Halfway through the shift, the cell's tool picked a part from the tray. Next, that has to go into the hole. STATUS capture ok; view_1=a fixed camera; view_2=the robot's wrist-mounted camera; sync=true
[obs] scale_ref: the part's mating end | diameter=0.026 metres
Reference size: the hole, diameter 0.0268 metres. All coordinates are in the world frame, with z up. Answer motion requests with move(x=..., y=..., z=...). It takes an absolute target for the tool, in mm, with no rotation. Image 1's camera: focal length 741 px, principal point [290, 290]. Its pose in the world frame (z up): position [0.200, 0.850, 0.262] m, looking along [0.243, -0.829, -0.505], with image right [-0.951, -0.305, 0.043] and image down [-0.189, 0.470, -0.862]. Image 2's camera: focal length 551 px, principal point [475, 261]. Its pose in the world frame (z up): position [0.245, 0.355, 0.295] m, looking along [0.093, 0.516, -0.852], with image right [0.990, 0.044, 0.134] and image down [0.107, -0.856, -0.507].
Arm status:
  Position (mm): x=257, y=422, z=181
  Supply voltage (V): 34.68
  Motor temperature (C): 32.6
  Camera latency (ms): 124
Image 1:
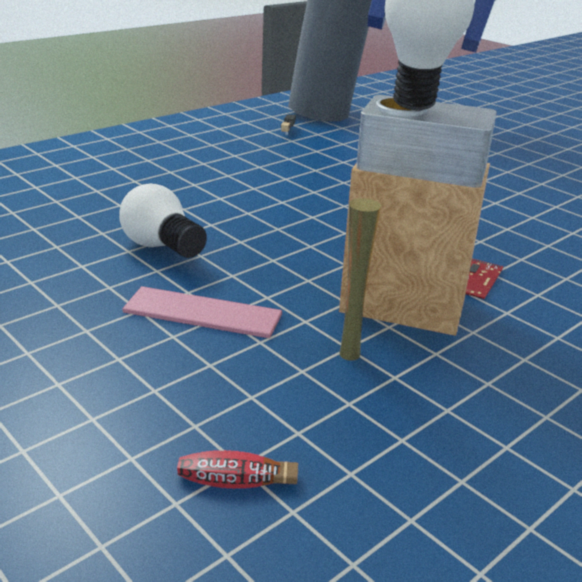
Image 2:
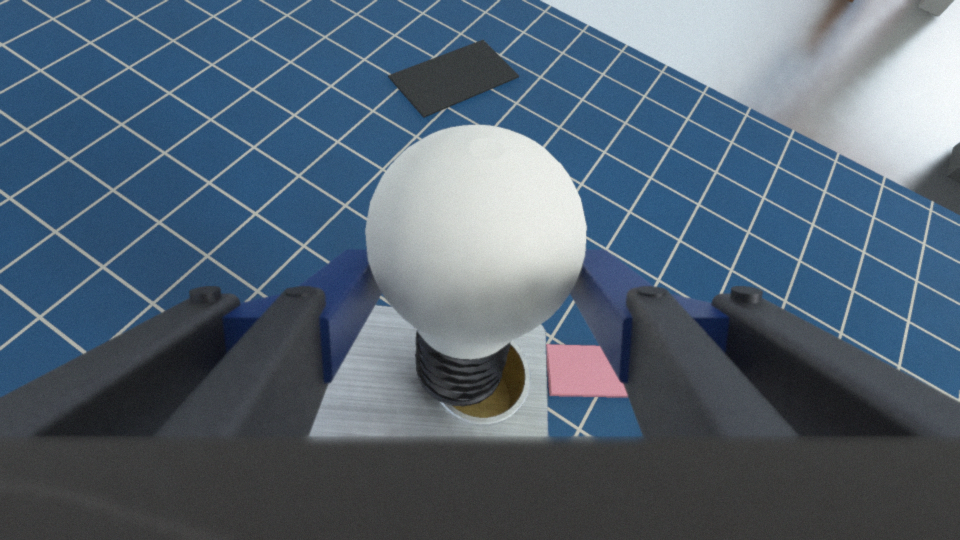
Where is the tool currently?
x=257, y=422, z=181
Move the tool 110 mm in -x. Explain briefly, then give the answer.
Now at x=257, y=422, z=181
Move by x=-110, y=0, z=0
x: 257 - 110 = 147
y: 422 + 0 = 422
z: 181 + 0 = 181
Answer: move(x=147, y=422, z=181)
